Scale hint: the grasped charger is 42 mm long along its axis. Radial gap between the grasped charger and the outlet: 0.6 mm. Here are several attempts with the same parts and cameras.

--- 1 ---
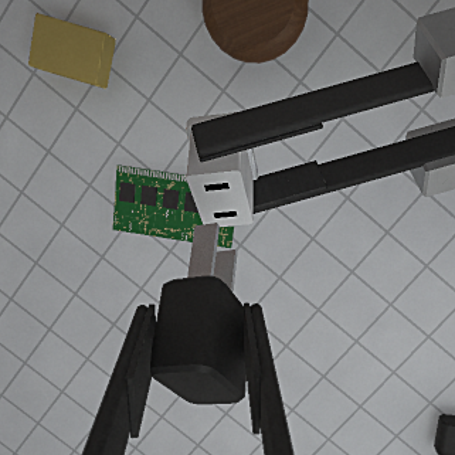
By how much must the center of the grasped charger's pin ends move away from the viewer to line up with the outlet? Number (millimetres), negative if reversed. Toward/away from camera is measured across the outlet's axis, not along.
+13.4
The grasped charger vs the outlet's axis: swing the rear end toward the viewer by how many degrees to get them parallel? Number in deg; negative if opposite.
+5
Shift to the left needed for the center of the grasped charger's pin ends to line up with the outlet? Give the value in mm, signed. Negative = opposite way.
-0.7
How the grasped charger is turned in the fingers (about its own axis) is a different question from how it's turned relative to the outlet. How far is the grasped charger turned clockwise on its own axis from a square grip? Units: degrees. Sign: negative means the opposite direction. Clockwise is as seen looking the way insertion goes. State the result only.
-23
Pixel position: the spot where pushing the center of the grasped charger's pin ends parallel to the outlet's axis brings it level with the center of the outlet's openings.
(220, 169)
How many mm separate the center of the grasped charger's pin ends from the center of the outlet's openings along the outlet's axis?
25.4 mm

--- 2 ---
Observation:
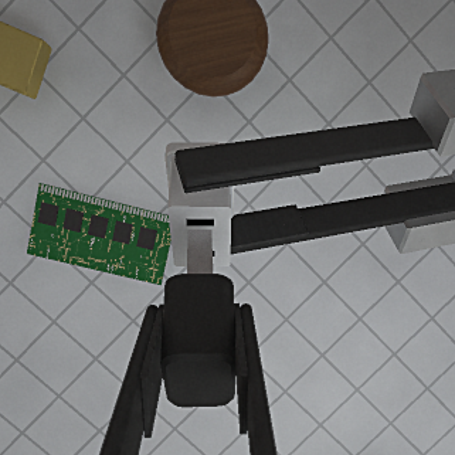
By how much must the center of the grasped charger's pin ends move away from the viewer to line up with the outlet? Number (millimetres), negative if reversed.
0.0
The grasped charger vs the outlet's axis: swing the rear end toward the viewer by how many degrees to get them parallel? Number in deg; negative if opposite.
0
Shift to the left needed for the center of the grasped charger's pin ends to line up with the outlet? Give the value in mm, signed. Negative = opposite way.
0.0
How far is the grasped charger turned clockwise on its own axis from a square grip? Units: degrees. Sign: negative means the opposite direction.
0
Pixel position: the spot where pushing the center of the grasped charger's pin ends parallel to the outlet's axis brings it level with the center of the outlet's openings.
(201, 238)
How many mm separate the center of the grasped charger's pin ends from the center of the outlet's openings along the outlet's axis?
3.0 mm

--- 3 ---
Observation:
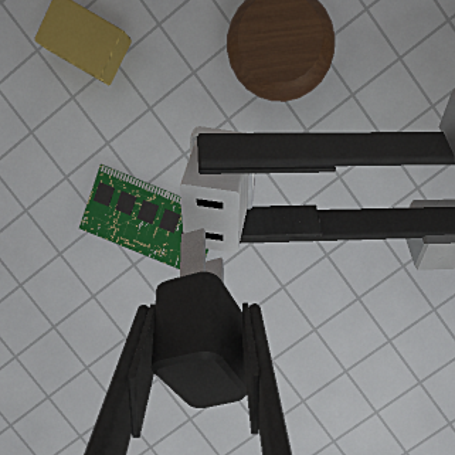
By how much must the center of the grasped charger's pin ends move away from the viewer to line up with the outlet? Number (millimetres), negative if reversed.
+0.5
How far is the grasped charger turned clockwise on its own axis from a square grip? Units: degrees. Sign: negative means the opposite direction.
-22
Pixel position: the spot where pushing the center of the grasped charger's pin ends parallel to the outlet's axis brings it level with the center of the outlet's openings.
(210, 219)
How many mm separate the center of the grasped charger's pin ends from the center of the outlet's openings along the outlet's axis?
10.7 mm

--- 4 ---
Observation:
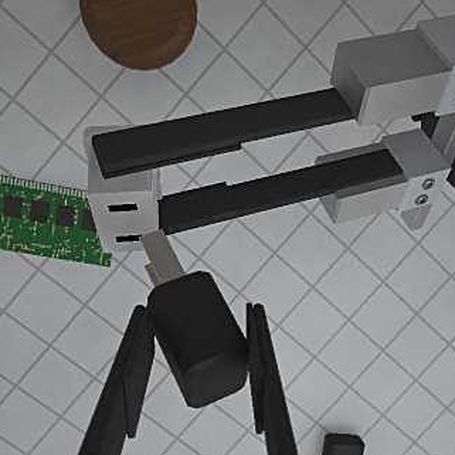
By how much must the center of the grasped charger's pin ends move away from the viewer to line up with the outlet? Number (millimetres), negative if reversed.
+1.5
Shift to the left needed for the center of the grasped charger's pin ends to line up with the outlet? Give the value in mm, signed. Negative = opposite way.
+6.7
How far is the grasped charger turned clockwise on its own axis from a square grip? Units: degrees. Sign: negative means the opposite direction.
+1
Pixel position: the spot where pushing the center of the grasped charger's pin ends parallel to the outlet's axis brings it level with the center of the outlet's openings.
(151, 220)
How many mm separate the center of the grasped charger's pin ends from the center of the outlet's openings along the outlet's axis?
9.9 mm

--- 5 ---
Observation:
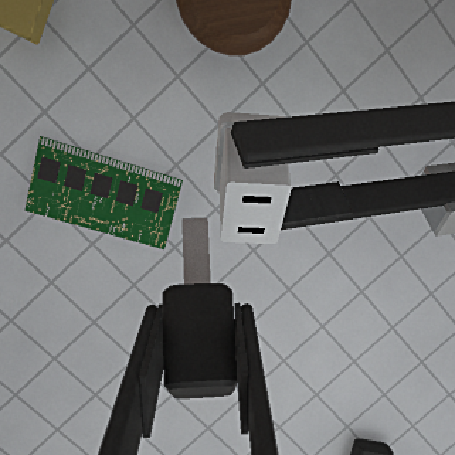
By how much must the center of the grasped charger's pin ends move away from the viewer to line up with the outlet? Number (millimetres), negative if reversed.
+2.0
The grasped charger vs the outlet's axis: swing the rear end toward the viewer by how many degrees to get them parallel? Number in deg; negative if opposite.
+16
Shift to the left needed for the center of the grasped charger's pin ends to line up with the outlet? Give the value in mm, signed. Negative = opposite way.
-15.3
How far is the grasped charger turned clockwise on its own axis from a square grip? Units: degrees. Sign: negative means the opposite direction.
0
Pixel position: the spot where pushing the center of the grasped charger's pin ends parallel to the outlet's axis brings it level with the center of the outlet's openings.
(196, 211)
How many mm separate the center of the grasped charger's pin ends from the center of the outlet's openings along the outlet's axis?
5.7 mm
